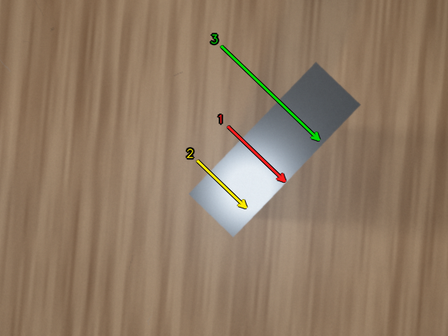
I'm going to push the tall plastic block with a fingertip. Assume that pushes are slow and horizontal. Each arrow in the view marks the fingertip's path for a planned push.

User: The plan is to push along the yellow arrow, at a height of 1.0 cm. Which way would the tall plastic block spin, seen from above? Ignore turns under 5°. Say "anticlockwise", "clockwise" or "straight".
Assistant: anticlockwise
